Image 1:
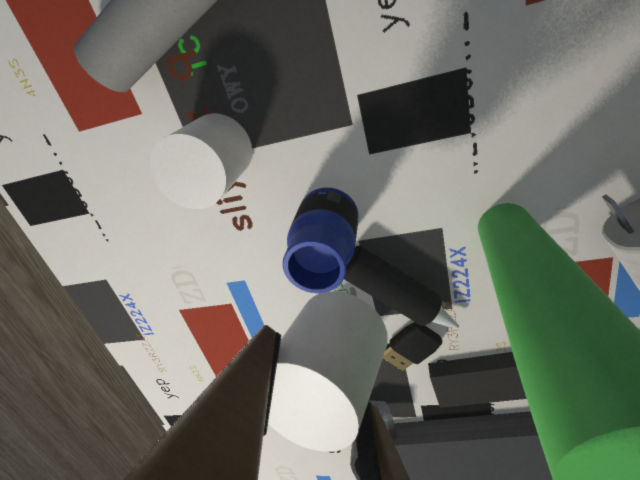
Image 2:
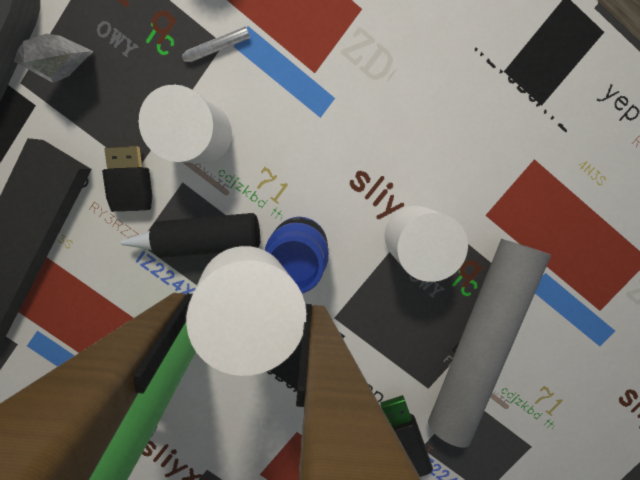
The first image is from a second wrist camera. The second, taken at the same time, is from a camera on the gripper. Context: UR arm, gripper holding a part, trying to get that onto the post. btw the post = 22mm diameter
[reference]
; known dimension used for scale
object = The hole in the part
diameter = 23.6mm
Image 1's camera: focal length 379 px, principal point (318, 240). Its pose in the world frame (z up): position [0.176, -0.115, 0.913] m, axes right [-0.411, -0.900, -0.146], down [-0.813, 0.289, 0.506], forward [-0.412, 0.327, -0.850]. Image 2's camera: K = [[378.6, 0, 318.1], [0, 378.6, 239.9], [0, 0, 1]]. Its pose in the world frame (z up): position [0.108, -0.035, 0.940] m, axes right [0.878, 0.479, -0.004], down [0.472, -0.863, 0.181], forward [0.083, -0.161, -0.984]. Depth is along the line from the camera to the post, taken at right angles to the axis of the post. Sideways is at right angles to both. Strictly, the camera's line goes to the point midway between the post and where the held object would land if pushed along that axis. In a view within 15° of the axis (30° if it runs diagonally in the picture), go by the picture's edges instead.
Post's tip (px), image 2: (293, 265)
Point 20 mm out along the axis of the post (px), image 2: (289, 281)
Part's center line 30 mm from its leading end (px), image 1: (302, 408)
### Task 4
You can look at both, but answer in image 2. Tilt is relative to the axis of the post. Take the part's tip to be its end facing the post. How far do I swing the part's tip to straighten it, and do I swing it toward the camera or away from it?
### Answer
10°, toward the camera
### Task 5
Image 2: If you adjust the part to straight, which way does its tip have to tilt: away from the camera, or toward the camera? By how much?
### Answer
Toward the camera, 10 degrees
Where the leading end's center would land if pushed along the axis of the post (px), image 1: (348, 286)
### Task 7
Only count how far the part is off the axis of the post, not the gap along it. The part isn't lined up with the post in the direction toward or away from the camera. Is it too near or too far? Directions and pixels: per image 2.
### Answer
Too far
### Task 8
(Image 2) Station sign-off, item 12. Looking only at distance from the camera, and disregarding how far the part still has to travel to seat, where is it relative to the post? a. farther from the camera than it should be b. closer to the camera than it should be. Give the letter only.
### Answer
a
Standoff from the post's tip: 21.0 mm
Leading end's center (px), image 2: (244, 289)
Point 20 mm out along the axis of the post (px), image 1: (303, 307)
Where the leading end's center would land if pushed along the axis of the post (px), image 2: (256, 271)
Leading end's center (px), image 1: (343, 329)
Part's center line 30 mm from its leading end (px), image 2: (248, 318)
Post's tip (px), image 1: (313, 268)
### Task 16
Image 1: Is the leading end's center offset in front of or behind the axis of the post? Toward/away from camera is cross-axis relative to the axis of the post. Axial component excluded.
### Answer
Behind
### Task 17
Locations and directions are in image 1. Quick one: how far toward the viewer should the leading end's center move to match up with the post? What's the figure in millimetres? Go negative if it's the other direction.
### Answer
4.5
